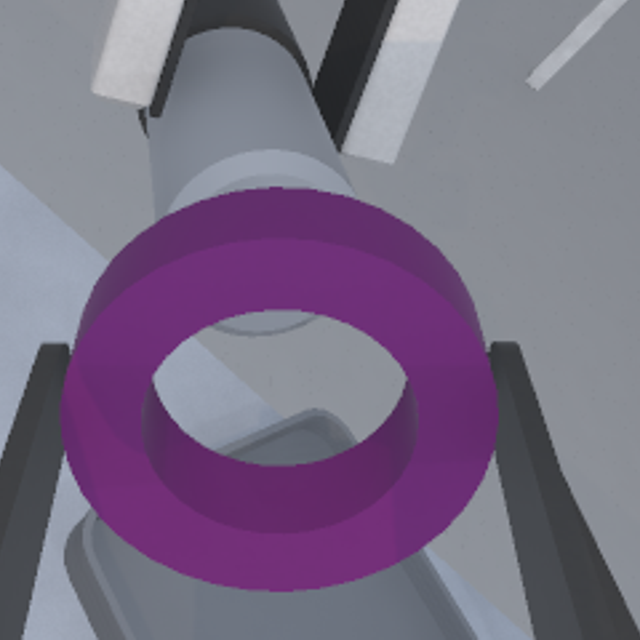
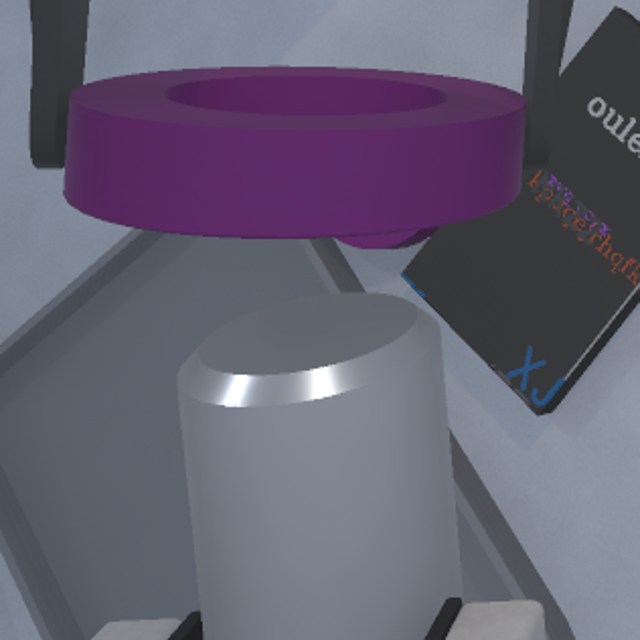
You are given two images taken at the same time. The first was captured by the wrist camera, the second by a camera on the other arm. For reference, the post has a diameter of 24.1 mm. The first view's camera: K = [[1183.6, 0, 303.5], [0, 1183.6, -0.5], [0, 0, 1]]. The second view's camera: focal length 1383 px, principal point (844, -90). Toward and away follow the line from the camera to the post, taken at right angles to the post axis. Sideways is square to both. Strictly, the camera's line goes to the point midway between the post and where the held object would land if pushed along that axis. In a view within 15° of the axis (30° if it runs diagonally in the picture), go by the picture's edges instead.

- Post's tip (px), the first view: (266, 254)
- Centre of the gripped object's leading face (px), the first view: (280, 363)
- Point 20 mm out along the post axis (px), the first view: (292, 358)
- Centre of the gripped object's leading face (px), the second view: (304, 187)
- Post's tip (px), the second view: (310, 330)
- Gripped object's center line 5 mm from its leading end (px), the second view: (308, 138)
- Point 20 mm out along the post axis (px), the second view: (291, 130)
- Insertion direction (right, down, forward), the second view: [0.05, 0.99, 0.10]
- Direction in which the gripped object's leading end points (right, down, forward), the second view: [-0.07, 1.00, 0.00]
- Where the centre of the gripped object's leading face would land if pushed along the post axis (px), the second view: (316, 310)
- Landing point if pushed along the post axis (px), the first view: (264, 297)

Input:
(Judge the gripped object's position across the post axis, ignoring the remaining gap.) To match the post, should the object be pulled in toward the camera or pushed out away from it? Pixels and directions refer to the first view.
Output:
Pulled in

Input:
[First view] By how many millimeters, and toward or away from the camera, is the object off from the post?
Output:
5.4 mm away from the camera.

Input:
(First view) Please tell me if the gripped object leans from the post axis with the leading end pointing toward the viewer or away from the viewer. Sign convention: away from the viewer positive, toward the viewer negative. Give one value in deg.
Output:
-1

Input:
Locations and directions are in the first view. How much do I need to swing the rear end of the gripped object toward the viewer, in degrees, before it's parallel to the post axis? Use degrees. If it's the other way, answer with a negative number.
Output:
1

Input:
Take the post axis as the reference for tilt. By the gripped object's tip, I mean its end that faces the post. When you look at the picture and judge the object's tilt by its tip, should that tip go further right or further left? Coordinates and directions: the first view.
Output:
The tip should go further left.

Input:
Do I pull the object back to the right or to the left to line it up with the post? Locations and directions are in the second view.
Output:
left

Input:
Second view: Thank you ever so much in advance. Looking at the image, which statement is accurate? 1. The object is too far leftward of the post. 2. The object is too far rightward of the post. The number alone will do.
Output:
2

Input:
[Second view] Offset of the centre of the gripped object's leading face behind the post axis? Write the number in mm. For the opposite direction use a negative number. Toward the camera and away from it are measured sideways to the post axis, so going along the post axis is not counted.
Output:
5.5

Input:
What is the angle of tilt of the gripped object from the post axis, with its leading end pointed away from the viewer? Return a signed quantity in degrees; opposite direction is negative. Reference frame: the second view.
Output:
-2

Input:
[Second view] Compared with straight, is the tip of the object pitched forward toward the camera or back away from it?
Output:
The tip is pitched forward toward the camera.
